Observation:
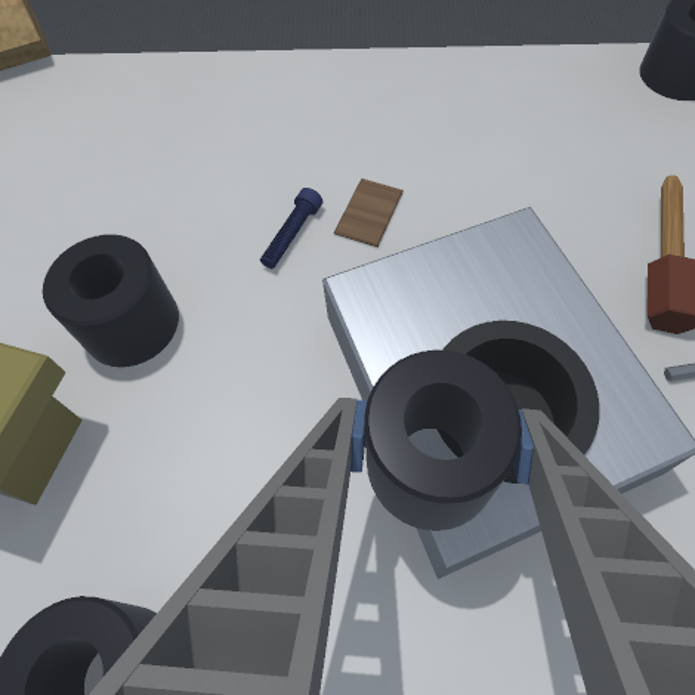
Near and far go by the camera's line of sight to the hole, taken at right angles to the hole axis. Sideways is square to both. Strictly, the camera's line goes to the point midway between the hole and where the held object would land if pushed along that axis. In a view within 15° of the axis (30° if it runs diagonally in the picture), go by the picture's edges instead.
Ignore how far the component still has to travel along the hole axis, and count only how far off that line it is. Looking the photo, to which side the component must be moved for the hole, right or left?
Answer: Right

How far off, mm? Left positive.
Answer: 12 mm

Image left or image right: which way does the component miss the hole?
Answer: Image left

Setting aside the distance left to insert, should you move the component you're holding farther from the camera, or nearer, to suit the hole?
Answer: Farther
